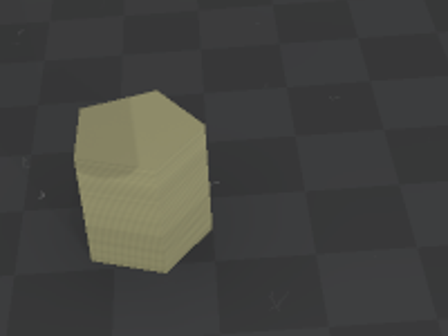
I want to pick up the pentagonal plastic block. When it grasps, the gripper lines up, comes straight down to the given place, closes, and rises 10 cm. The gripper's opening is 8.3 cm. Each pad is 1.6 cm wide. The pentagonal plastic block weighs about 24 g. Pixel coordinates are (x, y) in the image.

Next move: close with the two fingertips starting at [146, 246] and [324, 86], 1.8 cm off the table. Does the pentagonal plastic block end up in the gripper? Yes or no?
No
